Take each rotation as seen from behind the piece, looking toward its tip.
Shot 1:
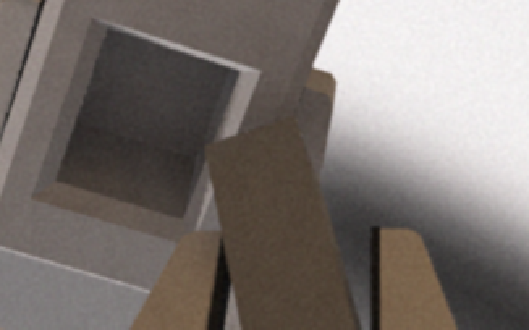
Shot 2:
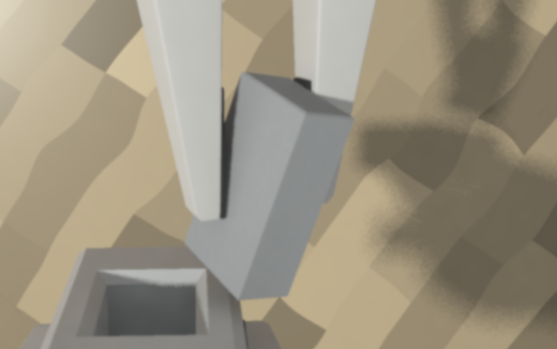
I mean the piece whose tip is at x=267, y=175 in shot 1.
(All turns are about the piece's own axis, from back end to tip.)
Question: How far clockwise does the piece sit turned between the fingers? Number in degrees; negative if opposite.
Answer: -11
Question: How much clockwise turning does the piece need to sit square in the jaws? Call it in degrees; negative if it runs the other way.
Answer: 11
